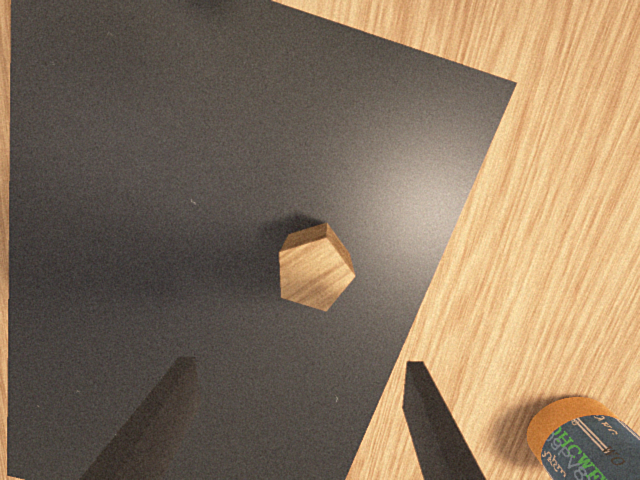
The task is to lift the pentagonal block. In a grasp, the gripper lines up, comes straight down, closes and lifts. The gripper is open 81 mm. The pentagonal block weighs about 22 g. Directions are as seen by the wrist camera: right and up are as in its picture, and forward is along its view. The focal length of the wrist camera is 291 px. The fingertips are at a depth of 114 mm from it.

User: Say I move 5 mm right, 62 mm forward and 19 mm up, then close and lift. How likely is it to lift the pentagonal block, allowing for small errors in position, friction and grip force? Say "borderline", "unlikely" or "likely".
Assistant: unlikely

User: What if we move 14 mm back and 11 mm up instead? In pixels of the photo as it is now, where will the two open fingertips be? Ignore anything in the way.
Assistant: (181, 368) and (415, 373)

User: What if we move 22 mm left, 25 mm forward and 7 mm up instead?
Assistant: (175, 341) and (343, 344)

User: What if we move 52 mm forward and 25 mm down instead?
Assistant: (236, 380) and (377, 383)

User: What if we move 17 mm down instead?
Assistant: (198, 423) and (404, 428)

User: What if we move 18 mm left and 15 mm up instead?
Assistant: (153, 343) and (358, 347)
